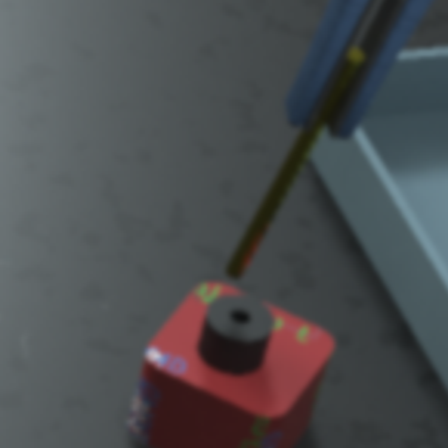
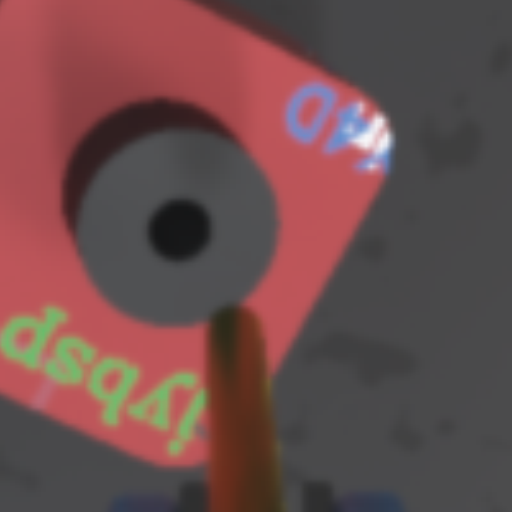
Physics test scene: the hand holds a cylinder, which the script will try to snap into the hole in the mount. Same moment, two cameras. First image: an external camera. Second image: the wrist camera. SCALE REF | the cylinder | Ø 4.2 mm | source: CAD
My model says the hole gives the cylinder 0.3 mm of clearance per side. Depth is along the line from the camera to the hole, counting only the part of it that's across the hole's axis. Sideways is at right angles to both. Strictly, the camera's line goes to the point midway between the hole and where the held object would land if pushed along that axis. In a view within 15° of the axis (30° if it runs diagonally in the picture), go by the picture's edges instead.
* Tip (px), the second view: (234, 333)
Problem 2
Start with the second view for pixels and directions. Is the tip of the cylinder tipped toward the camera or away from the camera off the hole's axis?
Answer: Away
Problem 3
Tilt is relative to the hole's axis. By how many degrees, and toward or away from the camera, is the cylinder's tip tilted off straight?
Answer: 8 degrees, away from the camera.
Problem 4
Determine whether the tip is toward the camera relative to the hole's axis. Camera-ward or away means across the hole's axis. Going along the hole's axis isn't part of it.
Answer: No
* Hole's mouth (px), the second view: (179, 230)
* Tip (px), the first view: (233, 272)
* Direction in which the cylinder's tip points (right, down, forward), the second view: [-0.05, -0.12, 0.99]
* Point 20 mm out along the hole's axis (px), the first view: (259, 247)
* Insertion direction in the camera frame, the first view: [-0.05, 0.72, 0.69]
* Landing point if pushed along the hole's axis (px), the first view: (226, 298)
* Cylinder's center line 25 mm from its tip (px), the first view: (277, 193)
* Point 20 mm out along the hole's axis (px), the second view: (229, 314)
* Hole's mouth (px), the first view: (240, 316)
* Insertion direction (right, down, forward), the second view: [-0.22, -0.19, 0.96]
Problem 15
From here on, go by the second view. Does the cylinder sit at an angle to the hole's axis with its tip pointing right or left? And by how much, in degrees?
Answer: 6 degrees right
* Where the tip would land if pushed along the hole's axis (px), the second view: (215, 301)
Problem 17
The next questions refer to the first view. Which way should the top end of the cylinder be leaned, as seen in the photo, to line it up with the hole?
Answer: Left
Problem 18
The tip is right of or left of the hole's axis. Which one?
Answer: Left
